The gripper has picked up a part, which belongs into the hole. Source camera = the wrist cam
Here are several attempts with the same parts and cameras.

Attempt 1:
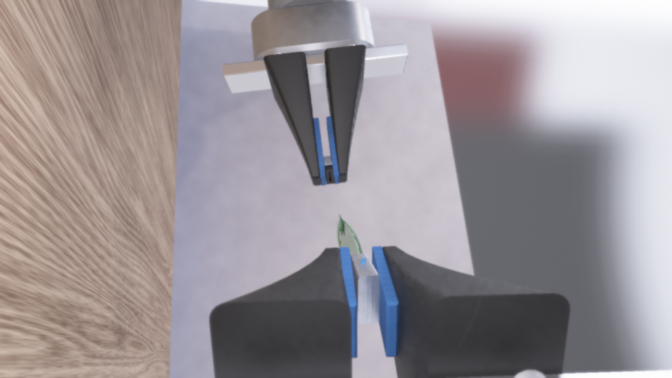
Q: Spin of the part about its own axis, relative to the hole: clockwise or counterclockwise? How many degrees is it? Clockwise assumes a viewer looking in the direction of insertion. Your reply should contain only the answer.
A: clockwise, 5°

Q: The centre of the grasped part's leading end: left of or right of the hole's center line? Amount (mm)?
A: right, 0.3 mm

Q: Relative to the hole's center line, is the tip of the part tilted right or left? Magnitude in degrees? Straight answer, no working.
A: left, 4°

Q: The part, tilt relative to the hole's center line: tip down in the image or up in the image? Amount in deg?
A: up, 2°

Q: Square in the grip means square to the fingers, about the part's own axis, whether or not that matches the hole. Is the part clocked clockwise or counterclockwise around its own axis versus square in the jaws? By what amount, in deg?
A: 0°

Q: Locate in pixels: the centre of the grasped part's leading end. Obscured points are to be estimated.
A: [339, 220]

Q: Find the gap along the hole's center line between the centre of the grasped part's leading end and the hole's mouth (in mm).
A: 56.9 mm

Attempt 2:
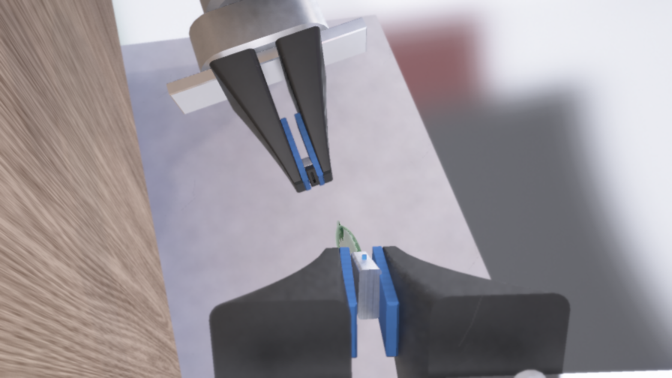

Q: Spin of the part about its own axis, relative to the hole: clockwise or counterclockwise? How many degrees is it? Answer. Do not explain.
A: clockwise, 20°

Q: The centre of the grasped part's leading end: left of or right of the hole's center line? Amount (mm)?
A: right, 4.0 mm

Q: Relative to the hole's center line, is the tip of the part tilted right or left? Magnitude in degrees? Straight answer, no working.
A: 0°

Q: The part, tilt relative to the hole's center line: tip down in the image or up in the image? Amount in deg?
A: up, 1°

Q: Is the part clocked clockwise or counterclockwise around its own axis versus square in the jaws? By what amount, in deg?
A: clockwise, 2°

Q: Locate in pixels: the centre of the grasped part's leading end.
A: [337, 226]

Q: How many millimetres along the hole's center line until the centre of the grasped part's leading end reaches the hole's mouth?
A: Hard to tell when looking along the axis: probably 27 to 46 mm. A look from the side would help.

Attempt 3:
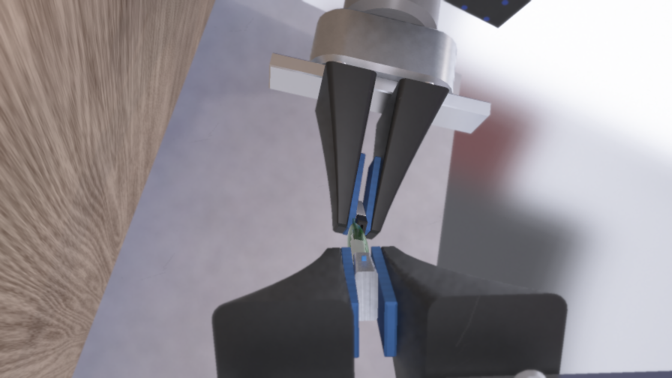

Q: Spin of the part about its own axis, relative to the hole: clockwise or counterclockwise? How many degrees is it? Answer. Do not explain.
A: counterclockwise, 14°

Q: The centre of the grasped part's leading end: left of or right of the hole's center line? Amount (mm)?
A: left, 1.8 mm

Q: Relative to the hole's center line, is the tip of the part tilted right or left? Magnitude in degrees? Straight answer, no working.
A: 0°

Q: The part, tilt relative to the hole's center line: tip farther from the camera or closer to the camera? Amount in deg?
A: 0°

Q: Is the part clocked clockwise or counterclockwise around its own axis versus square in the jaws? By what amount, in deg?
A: 0°

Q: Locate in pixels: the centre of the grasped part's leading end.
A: [353, 224]

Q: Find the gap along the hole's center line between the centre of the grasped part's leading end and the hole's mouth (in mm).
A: 11.2 mm

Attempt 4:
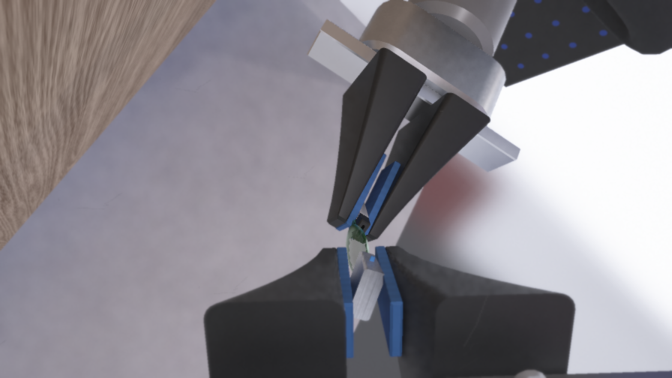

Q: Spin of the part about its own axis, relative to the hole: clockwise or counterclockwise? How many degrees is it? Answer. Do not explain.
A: counterclockwise, 14°

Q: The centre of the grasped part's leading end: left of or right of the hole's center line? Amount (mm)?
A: left, 2.2 mm

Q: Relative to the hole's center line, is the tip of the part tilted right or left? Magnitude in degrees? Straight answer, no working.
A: left, 1°

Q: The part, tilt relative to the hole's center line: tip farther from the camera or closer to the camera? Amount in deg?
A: farther, 1°

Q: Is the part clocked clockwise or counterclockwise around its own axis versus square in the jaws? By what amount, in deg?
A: clockwise, 19°

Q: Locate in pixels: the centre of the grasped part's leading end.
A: [352, 225]

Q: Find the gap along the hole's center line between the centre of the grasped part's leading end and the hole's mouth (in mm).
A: 0.2 mm

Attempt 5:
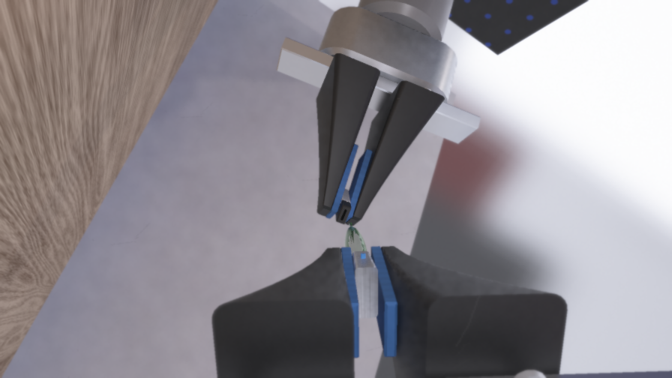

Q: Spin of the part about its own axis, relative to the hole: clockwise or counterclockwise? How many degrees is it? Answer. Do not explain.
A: counterclockwise, 23°

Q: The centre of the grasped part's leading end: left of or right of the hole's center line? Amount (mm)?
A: right, 1.5 mm

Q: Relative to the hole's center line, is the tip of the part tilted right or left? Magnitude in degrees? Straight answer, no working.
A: left, 2°

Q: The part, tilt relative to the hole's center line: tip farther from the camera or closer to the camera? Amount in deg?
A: farther, 3°

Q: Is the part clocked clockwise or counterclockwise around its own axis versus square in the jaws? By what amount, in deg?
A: 0°

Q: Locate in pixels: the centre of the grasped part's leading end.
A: [350, 228]

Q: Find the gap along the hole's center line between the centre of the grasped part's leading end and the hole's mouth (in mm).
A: 22.5 mm
